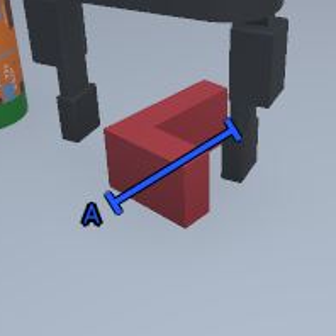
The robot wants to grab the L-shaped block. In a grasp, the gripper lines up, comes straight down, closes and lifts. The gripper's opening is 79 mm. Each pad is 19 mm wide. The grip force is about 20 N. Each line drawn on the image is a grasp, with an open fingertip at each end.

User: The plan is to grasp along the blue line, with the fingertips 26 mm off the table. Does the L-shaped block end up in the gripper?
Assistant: Yes.
